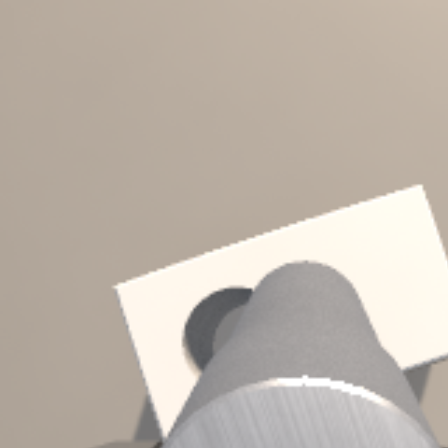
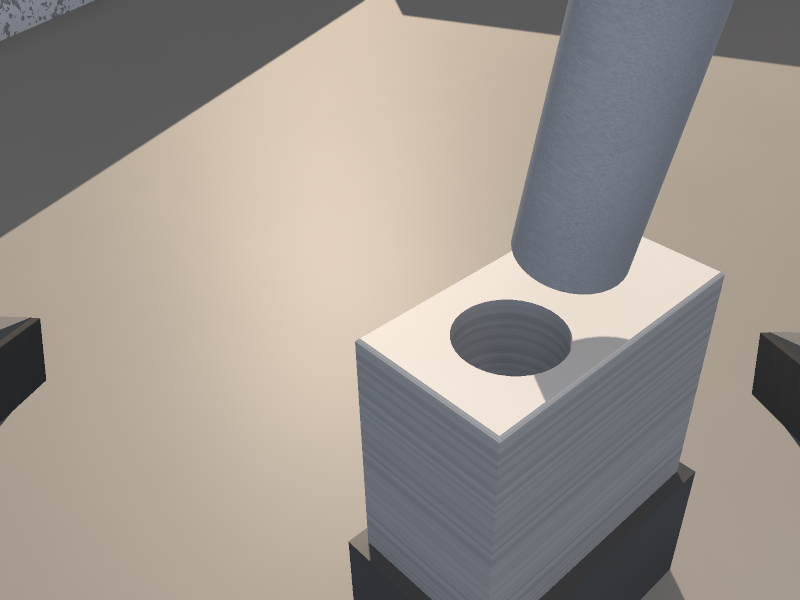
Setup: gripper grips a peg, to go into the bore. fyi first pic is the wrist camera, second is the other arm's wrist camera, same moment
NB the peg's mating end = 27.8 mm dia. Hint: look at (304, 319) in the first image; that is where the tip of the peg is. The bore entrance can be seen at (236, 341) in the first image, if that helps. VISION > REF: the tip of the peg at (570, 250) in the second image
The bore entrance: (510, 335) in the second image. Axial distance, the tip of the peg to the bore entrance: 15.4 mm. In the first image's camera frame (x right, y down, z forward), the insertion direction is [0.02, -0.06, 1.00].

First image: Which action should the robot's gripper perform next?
Tilt the peg's rear end 12° up in the image, pivoting on its tip. Move the peg 17.8 mm left and 4.9 mm down in the image. Then guide it straight in.
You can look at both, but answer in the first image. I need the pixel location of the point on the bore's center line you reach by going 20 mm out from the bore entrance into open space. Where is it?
(227, 339)
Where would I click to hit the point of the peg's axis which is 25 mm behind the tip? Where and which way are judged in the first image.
(304, 338)
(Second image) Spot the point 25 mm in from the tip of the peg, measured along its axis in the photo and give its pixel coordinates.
(597, 164)
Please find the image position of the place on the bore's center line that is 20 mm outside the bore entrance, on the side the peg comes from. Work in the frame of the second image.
(515, 263)
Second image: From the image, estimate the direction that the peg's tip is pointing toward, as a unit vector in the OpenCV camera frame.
[-0.09, 0.69, 0.72]
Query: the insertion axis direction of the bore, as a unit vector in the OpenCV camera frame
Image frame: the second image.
[0.02, 0.81, 0.59]
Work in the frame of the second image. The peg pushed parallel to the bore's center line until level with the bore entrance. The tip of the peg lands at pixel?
(564, 304)
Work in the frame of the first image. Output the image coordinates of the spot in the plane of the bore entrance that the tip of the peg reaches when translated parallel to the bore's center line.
(306, 322)
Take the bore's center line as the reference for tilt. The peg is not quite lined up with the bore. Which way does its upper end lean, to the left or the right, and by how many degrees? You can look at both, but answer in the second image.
To the right, 8°
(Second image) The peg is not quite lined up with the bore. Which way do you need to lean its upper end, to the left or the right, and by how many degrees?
To the left, 8°
